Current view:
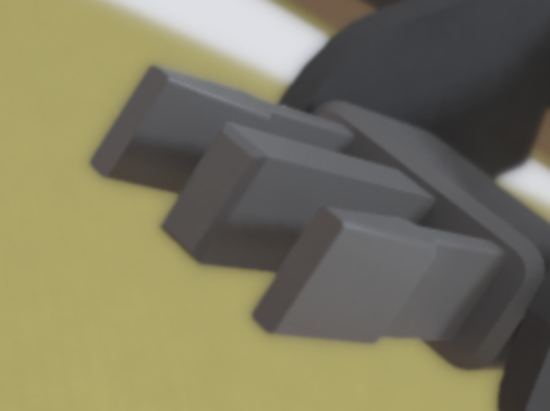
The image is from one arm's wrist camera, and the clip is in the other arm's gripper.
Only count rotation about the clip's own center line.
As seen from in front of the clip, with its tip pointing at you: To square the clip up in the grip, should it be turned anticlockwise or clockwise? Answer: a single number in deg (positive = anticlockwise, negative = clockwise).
4
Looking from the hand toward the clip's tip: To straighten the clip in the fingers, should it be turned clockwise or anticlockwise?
clockwise
